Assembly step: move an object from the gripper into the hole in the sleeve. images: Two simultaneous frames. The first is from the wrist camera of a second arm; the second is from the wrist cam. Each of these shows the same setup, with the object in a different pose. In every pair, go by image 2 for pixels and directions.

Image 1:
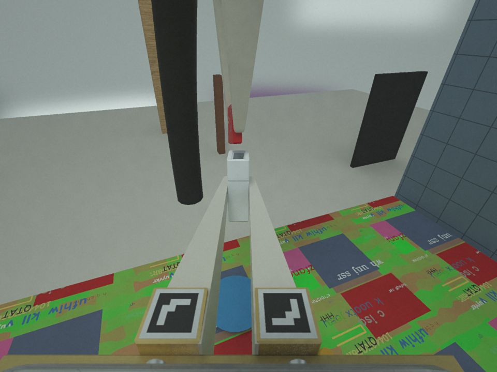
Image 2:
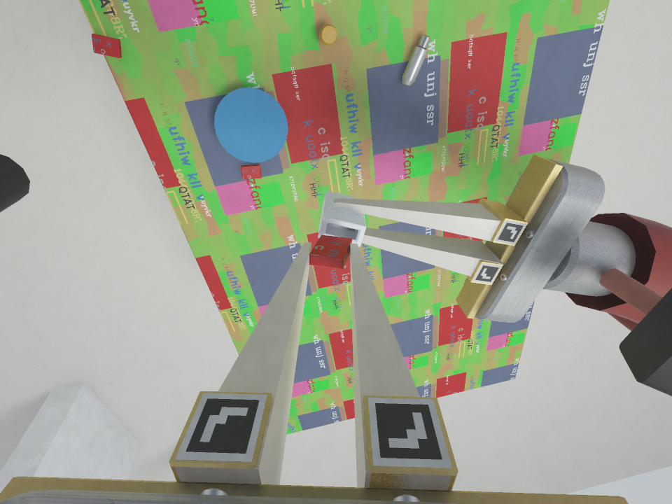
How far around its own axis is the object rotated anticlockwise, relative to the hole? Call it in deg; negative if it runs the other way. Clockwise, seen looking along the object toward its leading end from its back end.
13
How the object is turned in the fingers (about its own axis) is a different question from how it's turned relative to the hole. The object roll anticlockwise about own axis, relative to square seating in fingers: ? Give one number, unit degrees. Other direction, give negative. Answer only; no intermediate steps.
0
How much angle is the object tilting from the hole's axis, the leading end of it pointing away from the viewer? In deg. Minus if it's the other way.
2
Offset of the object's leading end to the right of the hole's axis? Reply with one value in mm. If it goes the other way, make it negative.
-2.6
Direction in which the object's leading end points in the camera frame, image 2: [0.23, -0.45, 0.86]

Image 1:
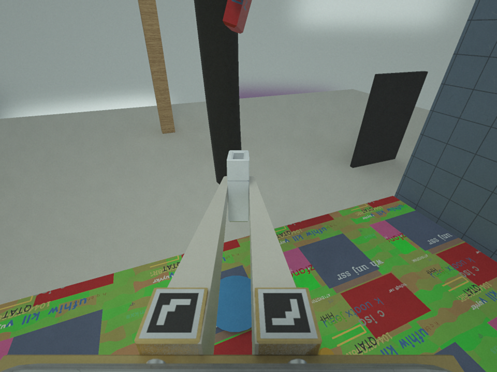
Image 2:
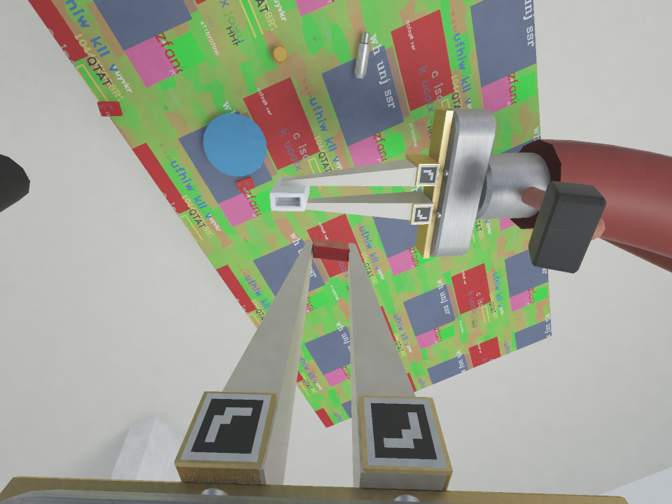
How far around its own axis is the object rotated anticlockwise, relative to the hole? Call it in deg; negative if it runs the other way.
-8
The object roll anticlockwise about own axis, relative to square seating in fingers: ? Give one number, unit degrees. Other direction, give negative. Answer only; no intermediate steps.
-7
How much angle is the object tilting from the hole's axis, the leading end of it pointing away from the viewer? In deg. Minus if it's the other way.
19
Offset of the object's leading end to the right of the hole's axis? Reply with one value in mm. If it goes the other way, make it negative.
31.9
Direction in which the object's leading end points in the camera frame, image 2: [-0.06, -0.18, 0.98]

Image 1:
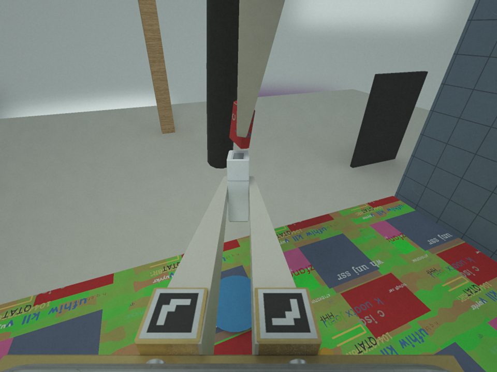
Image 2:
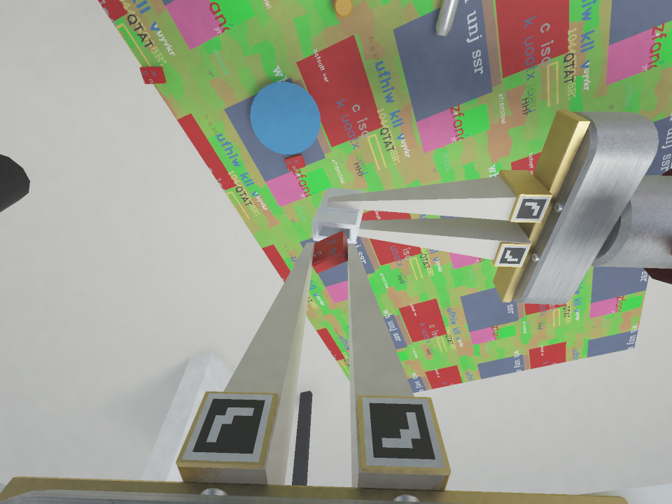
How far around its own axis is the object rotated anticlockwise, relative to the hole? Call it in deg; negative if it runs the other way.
27
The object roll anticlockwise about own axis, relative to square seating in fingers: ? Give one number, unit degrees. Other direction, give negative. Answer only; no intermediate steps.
27
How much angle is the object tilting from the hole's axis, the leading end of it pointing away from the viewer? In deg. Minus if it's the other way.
11
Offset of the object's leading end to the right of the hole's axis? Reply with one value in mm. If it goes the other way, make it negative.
0.1
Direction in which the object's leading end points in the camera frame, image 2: [0.03, -0.48, 0.88]

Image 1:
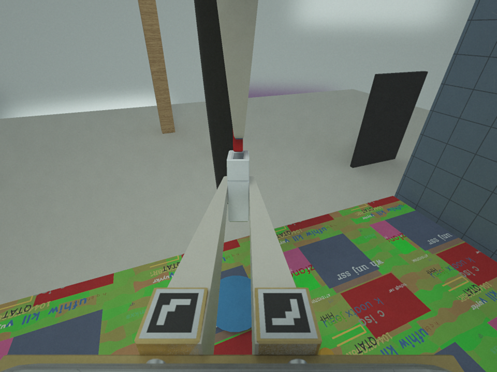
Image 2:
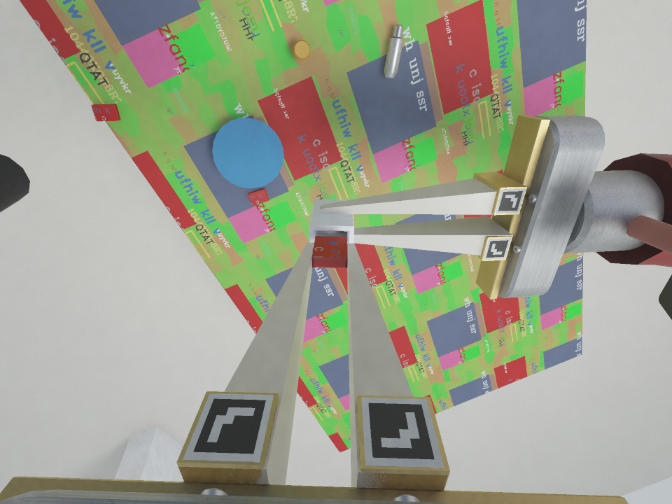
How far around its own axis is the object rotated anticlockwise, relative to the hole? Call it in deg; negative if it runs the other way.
0
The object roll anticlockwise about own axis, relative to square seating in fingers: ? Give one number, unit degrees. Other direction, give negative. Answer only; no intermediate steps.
0
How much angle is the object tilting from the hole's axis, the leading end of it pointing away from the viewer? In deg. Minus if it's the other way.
0
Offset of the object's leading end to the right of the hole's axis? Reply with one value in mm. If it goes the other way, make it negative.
0.0
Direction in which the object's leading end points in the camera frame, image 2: [0.03, -0.48, 0.88]

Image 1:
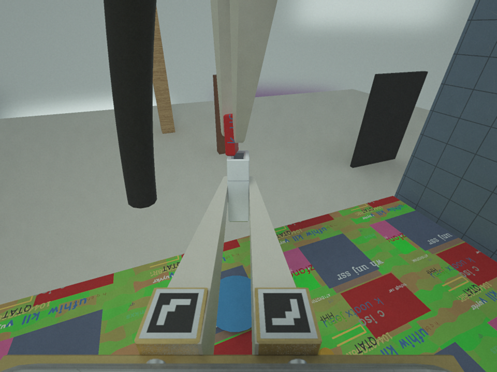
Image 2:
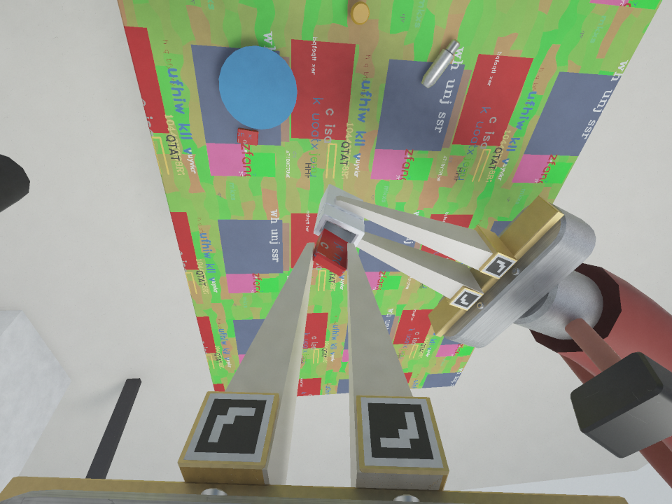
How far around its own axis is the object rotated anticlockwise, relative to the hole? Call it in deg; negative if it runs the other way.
-6
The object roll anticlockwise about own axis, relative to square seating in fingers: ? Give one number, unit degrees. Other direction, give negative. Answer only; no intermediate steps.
-31
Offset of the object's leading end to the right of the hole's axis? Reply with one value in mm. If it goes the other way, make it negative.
-1.6
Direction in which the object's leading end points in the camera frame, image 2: [0.14, -0.54, 0.83]
